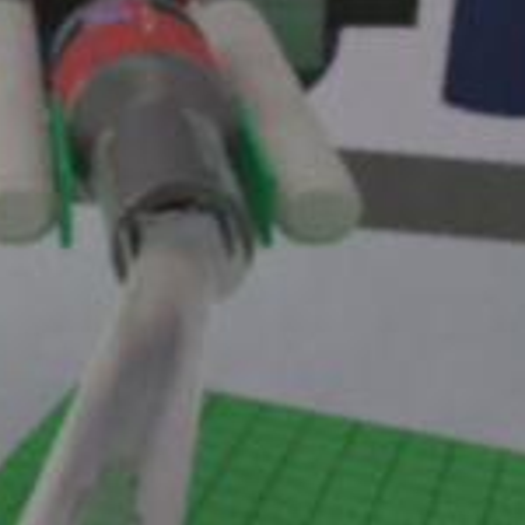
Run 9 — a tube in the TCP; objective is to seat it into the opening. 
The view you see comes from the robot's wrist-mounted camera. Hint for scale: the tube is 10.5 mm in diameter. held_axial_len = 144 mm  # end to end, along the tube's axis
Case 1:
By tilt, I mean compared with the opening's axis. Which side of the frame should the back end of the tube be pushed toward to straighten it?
Right
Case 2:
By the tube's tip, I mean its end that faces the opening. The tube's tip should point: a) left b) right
a
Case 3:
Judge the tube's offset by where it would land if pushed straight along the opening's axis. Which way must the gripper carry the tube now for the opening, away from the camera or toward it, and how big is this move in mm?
Away from the camera, 1.5 mm.
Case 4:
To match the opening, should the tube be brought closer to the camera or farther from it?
Farther
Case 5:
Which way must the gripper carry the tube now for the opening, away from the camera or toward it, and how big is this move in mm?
Away from the camera, 1.5 mm.
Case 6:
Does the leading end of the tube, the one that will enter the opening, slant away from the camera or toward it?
away
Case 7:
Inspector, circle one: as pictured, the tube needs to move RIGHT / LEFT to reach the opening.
Right
